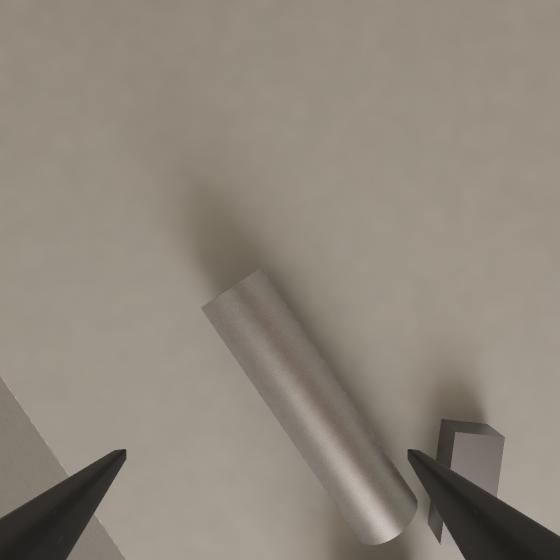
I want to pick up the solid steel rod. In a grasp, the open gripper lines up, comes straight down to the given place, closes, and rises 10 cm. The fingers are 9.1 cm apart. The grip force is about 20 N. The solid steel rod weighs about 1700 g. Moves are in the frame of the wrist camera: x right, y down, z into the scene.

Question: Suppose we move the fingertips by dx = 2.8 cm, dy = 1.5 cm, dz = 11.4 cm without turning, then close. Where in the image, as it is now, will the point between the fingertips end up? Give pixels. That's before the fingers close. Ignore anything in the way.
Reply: (322, 407)

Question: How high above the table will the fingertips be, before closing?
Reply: 2.7 cm

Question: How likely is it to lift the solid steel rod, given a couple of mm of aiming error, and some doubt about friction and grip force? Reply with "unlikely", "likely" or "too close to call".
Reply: unlikely
